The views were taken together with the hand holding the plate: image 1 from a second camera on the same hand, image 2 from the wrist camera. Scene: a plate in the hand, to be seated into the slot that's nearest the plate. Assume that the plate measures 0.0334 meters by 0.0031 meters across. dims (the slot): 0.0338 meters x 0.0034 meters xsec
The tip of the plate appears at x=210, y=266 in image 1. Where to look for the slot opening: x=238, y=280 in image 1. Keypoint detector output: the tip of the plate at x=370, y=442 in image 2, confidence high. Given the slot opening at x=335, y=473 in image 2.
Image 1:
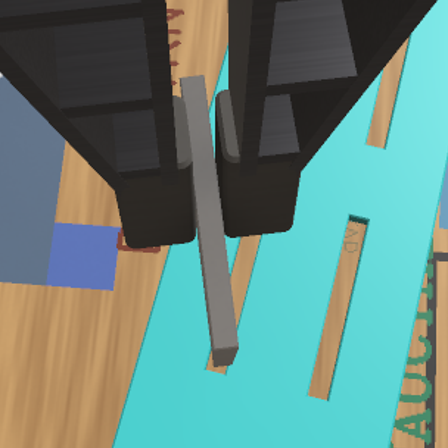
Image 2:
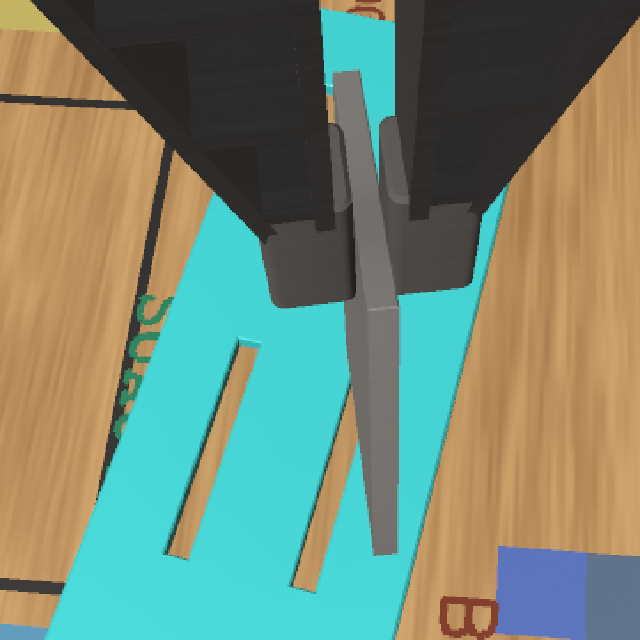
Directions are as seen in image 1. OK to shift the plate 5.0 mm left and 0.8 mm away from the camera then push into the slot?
No. That move goes the wrong way. Swing the plate's back end 10 degrees away from the camera, pivoting on its tip. Turn it 22 degrees clockwise, as seen from its back end. Move the plate 5.0 mm right and 0.8 mm away from the camera. Then slide it straight in.
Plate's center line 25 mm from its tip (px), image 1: x=209, y=243
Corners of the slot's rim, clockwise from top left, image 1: x=252, y=192, x=270, y=196, x=224, y=374, x=205, y=369
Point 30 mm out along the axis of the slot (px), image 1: x=242, y=221
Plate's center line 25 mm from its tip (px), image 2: x=367, y=329
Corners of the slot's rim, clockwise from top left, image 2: x=355, y=365, x=377, y=370, x=314, y=591, x=290, y=585
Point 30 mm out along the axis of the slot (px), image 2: x=326, y=385
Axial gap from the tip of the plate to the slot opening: 10.0 mm
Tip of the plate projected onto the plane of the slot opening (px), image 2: x=371, y=469
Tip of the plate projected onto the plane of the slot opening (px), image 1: x=210, y=284
